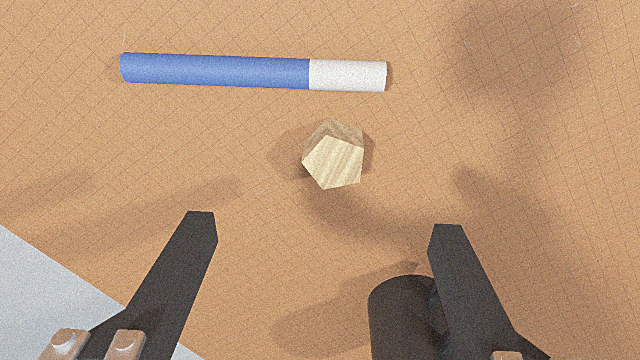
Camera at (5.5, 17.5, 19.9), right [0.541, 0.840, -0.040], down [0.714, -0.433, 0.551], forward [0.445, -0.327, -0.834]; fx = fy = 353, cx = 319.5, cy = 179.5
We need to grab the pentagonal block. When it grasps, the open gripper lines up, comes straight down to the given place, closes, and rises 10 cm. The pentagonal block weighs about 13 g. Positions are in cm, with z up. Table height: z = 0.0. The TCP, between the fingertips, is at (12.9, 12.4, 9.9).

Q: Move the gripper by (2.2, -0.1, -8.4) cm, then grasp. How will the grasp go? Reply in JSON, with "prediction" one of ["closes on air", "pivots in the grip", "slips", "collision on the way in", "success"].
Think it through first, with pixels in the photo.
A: Open fingertips: (278, 159) and (413, 166)
Their height above the table: 1.5 cm
Way in: clear.
The fingers overlap it by 0.9 cm from their tips.
Width at the pads: 3.4 cm
Once gripped, the pads press on it head-on.
Weight: about 13 g
Center of mass: (334, 154), 0.4 cm horizontally from the middle of where it's gripped
The pads can hold that.
Answer: {"prediction": "success"}

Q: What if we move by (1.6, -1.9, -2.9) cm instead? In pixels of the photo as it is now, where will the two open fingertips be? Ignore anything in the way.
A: (226, 225) and (393, 234)

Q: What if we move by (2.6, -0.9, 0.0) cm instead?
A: (241, 275) and (435, 286)

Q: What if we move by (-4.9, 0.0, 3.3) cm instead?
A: (42, 186) and (378, 203)
